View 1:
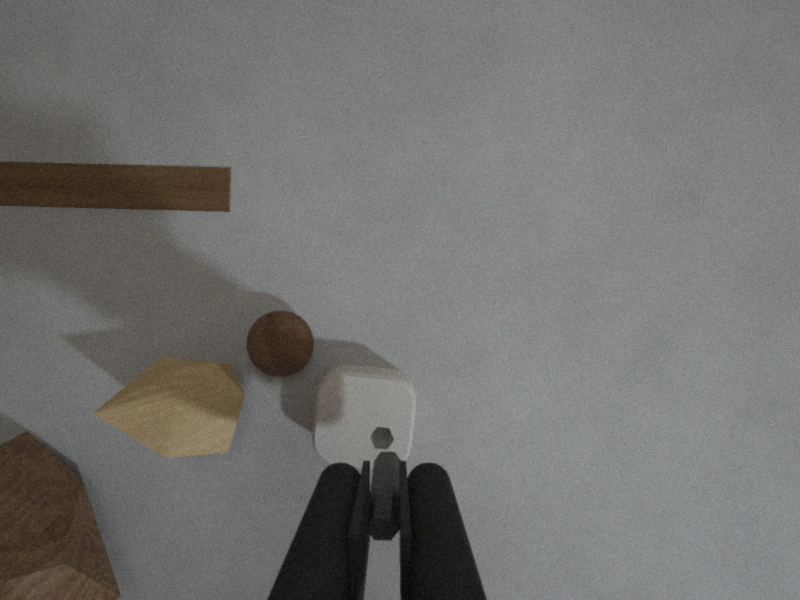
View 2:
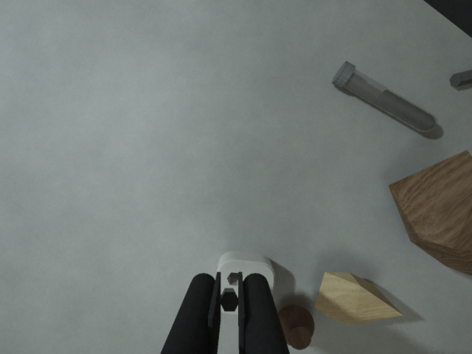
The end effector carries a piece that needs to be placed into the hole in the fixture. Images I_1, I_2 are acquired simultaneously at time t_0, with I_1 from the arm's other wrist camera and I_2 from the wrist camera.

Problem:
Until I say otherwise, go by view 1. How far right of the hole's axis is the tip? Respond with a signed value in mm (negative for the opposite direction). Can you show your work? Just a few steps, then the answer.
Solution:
Tip at [387, 461], hole at [381, 438]
Gap along the axis ≈ 21.8 mm
Pushed straight in, it lands at [388, 438]
Its miss has a component of 7.4 px right
Scale that way ≈ 2.67 px/mm
Offset = 7.4 / 2.67 = 2.8 mm
Answer: 2.8

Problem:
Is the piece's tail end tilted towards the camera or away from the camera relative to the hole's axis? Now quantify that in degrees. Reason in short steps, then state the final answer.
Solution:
If it were straight, the piece would be seen about 21° from end-on
It's seen about 42° from end-on
Its tail end leans 42 - 21 = 21° away from the camera, so its tip points towards the camera
Answer: away, 21°
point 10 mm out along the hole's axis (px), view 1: [380, 447]
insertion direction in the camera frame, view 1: [0.00, 0.00, 1.00]
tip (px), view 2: [228, 295]
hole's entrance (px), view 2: [234, 279]
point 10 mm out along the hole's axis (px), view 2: [234, 286]
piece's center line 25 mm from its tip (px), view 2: [229, 301]
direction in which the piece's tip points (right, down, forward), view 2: [-0.04, 0.35, 0.93]
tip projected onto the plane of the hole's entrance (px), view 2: [229, 278]
